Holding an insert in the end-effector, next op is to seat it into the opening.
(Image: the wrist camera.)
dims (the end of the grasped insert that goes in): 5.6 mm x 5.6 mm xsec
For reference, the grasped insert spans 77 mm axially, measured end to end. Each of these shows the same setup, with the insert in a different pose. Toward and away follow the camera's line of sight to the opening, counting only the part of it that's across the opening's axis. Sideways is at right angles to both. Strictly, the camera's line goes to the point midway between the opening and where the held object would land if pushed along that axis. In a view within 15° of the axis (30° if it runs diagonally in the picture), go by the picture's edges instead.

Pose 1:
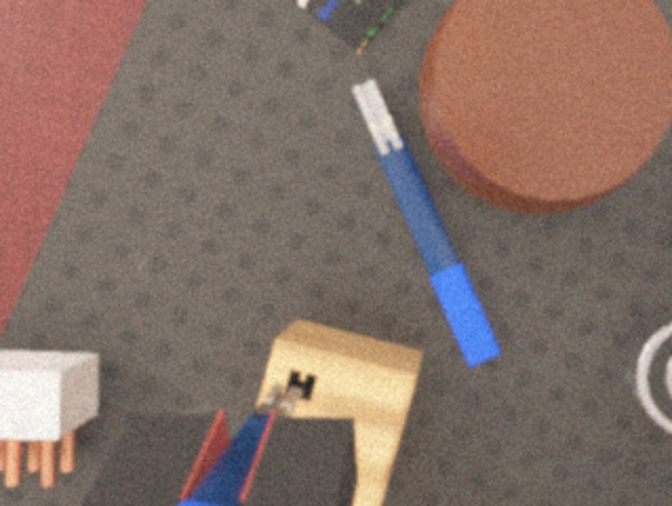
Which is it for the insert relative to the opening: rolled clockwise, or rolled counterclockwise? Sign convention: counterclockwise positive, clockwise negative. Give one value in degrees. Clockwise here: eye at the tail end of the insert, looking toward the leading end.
0
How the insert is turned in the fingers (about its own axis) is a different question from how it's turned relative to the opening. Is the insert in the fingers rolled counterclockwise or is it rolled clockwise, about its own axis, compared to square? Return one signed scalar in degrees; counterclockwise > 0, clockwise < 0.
-13
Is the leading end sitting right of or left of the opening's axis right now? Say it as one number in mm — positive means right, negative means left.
-1.7
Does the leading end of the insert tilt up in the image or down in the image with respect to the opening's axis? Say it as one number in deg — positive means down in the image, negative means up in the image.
-1

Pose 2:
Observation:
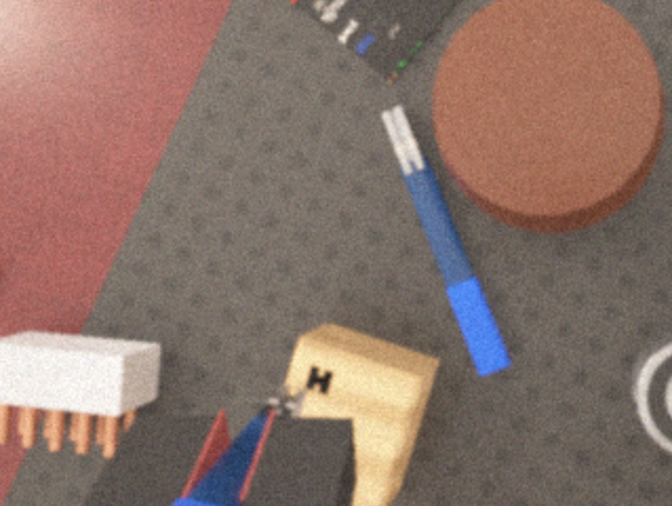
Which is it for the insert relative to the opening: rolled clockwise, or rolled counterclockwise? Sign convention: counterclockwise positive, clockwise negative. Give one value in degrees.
1
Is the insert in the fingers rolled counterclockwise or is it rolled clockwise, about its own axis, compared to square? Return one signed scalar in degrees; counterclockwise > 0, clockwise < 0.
-14
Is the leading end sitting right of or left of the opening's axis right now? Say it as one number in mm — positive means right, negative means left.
2.6
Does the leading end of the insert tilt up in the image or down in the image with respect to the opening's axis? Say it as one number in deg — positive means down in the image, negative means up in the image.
-3

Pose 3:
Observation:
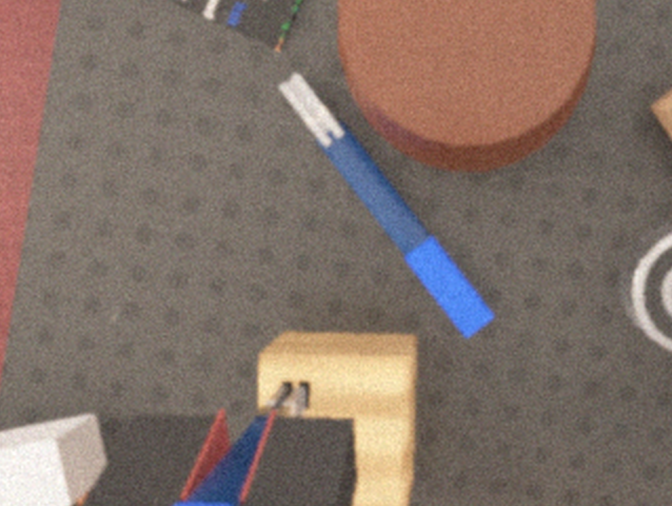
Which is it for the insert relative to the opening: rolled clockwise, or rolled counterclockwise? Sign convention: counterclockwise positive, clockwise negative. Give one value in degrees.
0
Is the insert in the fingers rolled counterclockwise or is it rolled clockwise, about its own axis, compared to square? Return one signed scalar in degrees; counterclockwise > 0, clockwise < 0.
0
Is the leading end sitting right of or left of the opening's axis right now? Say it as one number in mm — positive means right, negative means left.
0.0
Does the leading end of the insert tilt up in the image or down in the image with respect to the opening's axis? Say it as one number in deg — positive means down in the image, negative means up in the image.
0

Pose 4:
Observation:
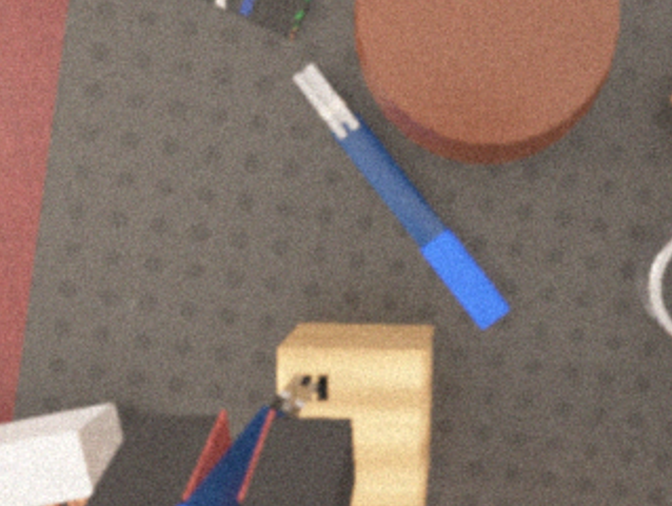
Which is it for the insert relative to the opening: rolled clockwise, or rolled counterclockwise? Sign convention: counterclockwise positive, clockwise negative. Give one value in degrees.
-31
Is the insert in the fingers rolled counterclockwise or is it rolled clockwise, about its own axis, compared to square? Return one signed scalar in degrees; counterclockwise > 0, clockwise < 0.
-31
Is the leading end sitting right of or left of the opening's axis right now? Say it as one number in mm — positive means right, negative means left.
-2.1
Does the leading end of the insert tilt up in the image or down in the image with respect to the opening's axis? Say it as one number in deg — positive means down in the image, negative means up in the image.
-2

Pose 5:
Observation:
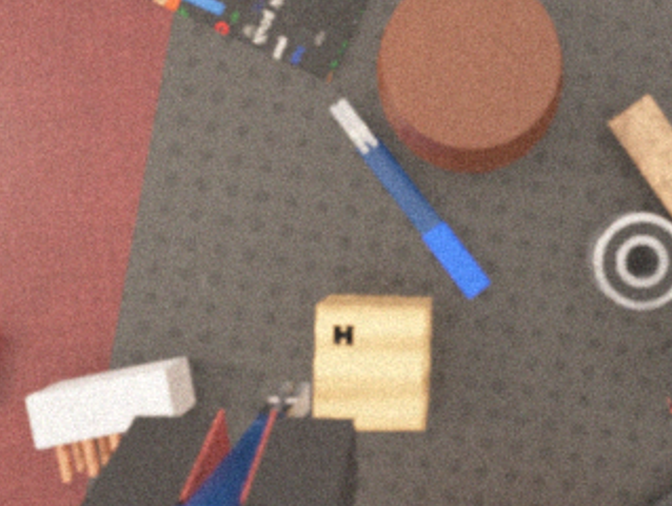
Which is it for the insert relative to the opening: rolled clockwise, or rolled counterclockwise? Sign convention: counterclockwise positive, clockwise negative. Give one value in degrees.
0
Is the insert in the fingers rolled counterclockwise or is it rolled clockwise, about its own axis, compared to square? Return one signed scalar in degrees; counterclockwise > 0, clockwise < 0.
0
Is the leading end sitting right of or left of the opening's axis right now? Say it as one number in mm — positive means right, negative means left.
-0.1
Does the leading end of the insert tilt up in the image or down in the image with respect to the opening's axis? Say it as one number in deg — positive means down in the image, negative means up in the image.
-4

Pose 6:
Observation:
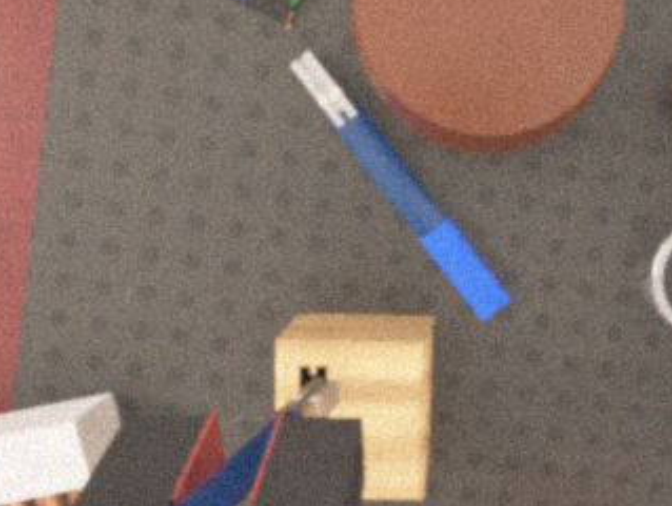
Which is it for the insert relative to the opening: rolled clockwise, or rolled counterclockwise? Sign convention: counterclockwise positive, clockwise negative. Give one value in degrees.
0
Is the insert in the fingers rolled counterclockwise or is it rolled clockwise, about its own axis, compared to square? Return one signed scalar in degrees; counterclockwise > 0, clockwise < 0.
0
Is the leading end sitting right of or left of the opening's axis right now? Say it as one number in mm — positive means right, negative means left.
3.8
